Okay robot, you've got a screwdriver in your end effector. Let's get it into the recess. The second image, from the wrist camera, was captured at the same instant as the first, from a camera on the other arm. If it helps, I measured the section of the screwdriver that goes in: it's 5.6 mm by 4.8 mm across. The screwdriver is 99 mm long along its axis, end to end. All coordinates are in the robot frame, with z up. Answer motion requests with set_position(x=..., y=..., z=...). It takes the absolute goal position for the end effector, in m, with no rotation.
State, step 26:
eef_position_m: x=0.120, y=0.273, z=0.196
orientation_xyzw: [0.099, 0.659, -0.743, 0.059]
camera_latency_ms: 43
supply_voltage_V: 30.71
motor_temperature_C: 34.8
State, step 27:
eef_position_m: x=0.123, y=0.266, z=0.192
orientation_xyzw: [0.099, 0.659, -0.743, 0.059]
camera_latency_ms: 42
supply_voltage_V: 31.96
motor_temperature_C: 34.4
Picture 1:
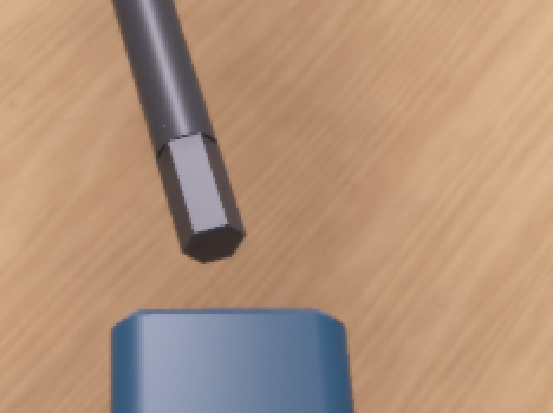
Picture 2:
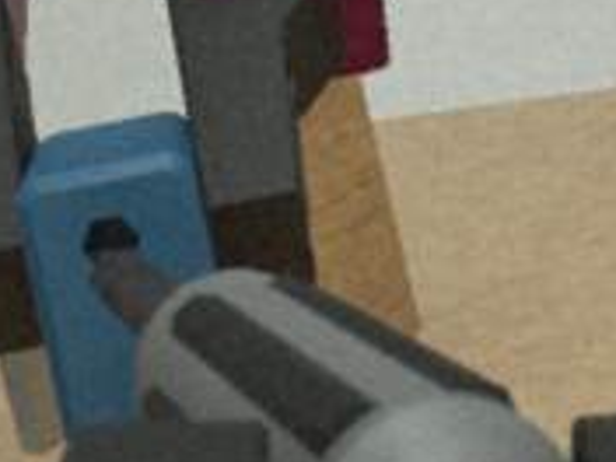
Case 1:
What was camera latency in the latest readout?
42 ms
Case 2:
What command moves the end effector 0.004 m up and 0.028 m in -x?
set_position(x=0.095, y=0.266, z=0.196)
